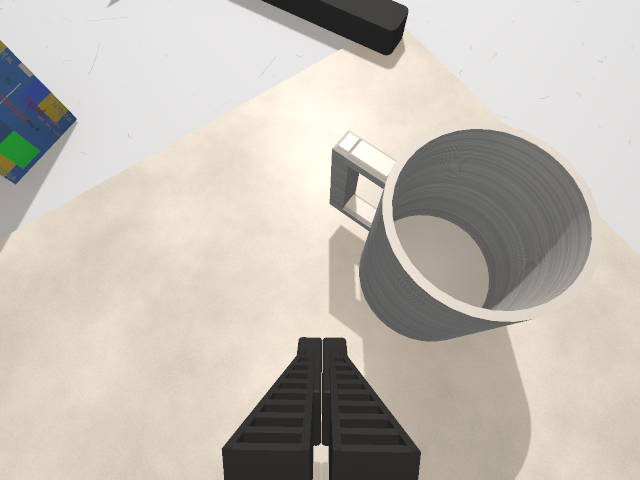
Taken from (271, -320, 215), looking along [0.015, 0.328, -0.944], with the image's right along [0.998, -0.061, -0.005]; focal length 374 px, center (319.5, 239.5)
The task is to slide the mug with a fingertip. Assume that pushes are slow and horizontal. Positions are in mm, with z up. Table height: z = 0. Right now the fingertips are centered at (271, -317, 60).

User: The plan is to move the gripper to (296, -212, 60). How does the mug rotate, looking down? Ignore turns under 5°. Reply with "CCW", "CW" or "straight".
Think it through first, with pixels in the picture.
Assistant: The push goes from (322, 360) to (359, 131).
In the picture, it goes mostly up.
The center of mass is at (435, 246). Projected to the push's height, it's at (448, 231).
The push's line passes left of the center of mass.
Pushing up, left of the center of mass, turns it clockwise.
Answer: CW

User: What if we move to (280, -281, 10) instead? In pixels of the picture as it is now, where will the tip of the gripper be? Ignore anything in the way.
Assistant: (334, 292)

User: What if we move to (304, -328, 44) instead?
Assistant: (400, 383)

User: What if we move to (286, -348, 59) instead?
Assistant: (367, 445)

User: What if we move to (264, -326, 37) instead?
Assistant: (306, 385)
